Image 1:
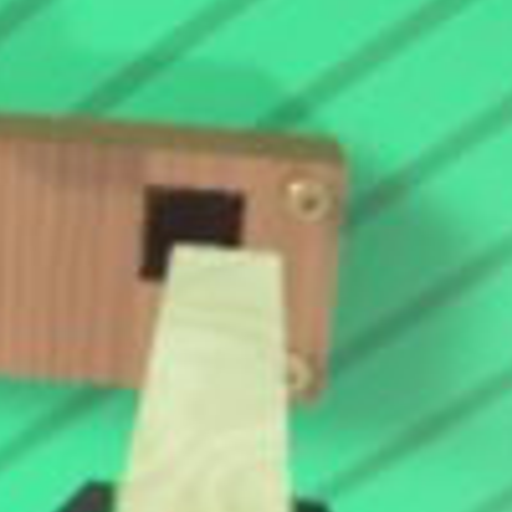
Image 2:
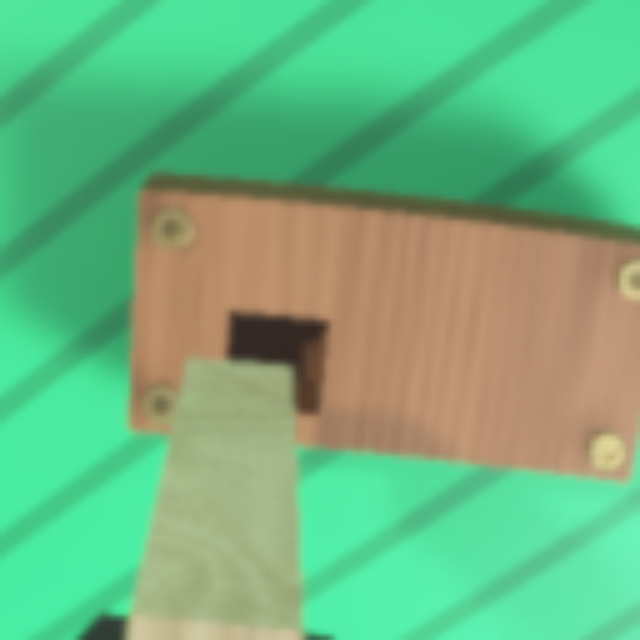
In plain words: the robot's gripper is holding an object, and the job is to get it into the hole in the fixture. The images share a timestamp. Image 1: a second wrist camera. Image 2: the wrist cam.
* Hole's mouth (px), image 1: (192, 237)
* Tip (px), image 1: (223, 300)
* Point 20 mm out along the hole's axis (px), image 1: (185, 276)
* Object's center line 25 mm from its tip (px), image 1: (217, 367)
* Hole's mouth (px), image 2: (275, 363)
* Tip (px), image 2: (235, 411)
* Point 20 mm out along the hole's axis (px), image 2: (275, 400)
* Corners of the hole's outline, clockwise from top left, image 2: (228, 310), (330, 319), (320, 415), (221, 406)
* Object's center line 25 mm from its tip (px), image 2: (230, 473)
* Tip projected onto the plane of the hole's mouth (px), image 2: (239, 358)
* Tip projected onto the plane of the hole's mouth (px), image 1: (228, 242)
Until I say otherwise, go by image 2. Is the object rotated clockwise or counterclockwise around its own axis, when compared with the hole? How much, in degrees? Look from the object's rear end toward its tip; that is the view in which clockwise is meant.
0°
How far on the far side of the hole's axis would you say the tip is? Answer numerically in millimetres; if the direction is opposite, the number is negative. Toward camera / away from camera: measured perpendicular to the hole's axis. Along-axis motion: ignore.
-0.6
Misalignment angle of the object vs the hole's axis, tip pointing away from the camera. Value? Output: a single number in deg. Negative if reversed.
0
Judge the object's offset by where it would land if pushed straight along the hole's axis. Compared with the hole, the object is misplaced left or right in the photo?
Left
